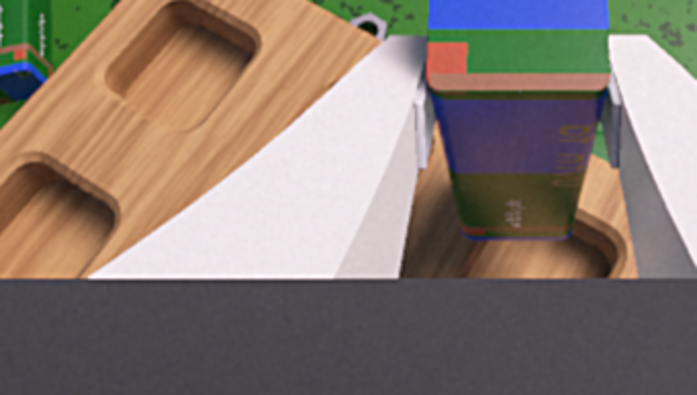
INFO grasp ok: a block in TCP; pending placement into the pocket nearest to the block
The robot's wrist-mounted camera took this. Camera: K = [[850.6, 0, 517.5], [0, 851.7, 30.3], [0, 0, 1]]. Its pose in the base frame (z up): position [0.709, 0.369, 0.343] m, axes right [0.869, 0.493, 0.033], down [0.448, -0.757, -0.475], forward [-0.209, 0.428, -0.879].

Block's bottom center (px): (517, 186)
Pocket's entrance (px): (539, 267)
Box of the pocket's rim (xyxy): [448, 180, 627, 363]
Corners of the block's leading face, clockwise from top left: (464, 134), (569, 134), (572, 240), (461, 240)

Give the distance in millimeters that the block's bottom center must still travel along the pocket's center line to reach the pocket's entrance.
Unclear from nearly end-on: probably 0 to 22 mm. A look from the side would help.
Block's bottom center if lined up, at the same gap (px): (542, 253)
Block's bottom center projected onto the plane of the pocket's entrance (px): (515, 203)

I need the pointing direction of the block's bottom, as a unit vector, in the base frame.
[0.01, 0.04, -1.00]

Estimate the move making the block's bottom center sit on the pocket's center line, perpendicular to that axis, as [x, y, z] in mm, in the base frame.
[12.5, -10.5, 0.0]

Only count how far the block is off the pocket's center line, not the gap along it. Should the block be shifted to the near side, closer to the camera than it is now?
Yes

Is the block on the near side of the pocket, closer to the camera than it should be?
No

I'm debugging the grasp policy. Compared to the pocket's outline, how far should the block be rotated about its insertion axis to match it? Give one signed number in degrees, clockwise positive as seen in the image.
30°

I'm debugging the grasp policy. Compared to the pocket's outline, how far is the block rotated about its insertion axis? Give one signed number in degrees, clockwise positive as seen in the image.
-30°

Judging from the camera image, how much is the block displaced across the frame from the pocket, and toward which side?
8 mm toward the left

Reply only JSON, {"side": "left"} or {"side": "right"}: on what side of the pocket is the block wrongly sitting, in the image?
{"side": "left"}

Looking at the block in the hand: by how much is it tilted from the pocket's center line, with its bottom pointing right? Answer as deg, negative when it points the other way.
1

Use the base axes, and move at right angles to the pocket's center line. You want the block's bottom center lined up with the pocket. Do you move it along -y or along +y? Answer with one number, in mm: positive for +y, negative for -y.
-11

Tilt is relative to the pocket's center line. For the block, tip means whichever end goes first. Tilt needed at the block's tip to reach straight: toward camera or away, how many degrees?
Toward, 2°

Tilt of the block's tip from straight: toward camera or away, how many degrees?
Away, 2°

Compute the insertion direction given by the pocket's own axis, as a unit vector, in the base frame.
[0.00, 0.00, -1.00]
